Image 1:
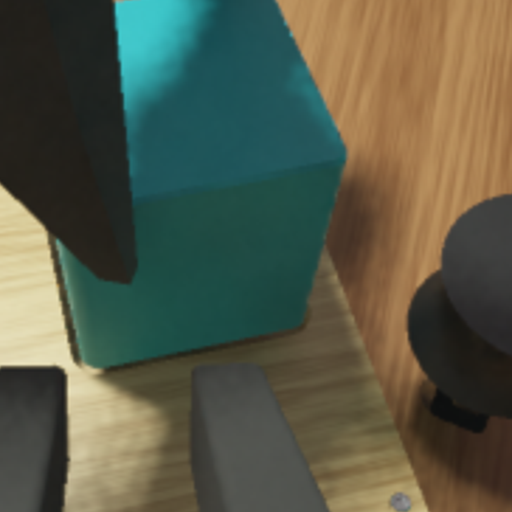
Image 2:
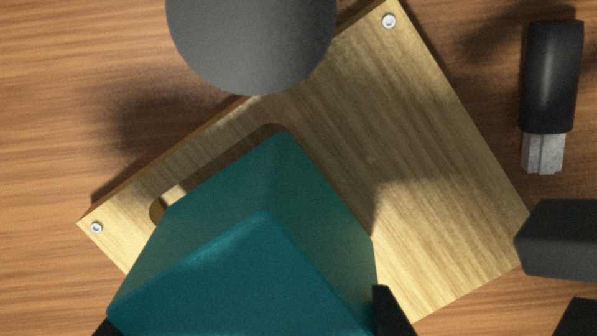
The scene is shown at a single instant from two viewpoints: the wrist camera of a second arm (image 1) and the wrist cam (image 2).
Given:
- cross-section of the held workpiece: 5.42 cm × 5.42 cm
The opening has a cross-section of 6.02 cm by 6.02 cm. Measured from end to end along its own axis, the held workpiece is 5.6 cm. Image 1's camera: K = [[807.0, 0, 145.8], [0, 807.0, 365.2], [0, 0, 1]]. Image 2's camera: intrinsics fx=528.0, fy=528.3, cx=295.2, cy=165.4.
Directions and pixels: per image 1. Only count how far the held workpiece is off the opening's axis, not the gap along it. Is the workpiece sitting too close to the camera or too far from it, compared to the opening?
Too close
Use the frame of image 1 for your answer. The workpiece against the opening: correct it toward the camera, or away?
away
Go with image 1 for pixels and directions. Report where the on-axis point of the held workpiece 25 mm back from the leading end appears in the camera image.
[171, 192]
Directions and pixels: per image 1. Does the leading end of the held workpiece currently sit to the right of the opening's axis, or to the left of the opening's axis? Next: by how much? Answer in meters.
Right, 0.0003 m
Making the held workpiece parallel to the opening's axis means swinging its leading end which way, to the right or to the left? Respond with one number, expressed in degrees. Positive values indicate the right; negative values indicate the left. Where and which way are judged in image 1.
-1
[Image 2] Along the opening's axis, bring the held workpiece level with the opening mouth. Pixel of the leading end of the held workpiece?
[270, 223]
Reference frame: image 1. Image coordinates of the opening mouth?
[170, 252]
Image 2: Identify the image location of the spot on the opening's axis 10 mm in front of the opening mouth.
[257, 241]
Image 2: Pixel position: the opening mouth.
[259, 227]
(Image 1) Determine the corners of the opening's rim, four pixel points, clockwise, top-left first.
[36, 182], [251, 144], [318, 330], [75, 379]
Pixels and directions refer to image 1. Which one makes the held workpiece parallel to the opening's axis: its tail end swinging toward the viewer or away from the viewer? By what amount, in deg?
Toward, 3°
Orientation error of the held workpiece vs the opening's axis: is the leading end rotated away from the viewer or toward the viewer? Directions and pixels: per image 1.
Toward
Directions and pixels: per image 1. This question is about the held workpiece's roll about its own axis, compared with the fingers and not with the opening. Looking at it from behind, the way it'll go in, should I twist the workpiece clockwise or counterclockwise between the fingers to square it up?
clockwise
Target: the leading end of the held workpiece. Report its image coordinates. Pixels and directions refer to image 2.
[269, 227]
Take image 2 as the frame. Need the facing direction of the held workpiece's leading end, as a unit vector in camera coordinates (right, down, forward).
[0.06, -0.40, 0.91]
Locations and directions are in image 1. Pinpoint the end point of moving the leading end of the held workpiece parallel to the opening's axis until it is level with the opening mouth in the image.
[170, 267]
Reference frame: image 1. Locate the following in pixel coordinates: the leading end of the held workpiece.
[170, 259]
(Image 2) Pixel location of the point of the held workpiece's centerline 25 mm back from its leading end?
[261, 268]
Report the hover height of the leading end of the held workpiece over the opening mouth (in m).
0.0033 m
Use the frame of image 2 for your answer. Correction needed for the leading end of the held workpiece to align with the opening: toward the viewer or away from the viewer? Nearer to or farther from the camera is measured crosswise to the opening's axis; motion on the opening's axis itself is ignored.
Away
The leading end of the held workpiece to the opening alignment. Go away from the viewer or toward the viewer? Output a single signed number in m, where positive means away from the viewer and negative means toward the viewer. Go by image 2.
0.0024
